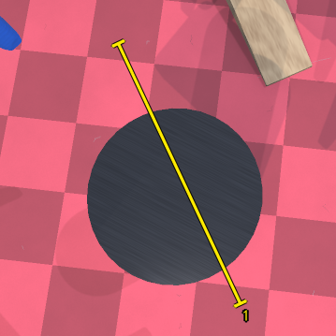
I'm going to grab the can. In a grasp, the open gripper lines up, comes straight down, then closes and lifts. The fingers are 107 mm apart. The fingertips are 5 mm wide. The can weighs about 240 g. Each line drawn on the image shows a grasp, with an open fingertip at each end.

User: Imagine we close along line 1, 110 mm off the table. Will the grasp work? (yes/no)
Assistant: yes
